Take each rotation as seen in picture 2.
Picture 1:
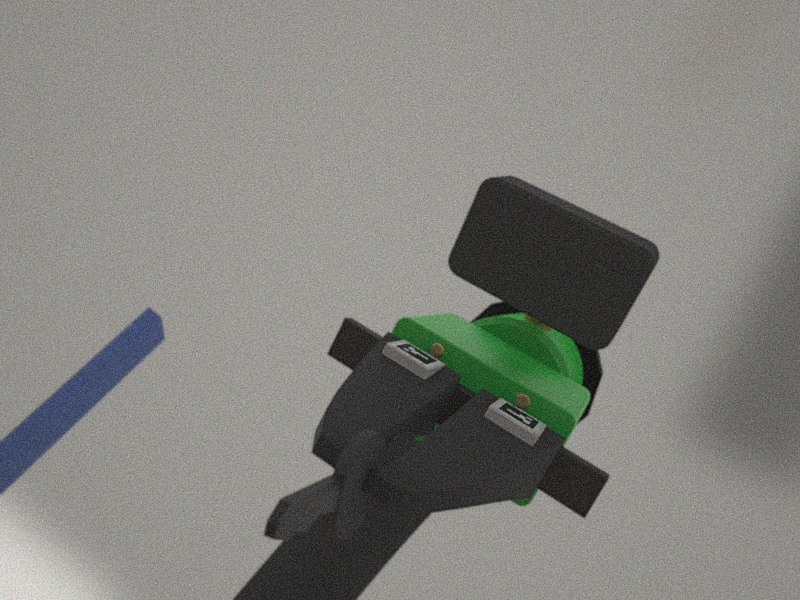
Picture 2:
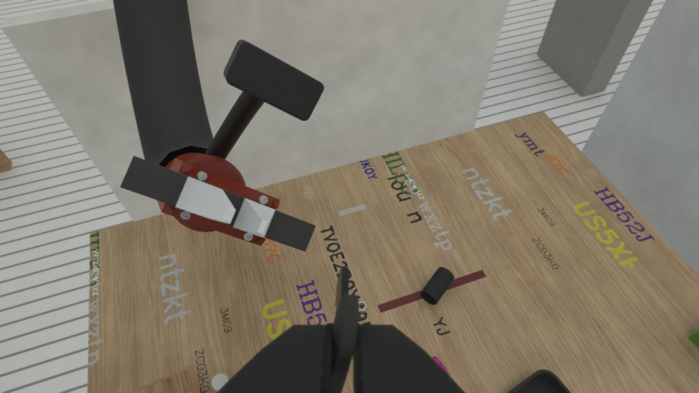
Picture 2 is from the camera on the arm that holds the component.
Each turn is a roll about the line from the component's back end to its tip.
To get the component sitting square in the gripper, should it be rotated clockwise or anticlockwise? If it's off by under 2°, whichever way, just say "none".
Anticlockwise
